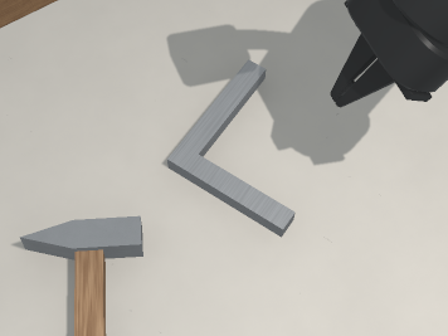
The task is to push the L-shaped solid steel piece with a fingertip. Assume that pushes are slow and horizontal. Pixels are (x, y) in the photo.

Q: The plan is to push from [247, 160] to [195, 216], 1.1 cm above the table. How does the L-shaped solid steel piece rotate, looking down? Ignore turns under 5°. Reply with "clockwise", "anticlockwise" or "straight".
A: clockwise
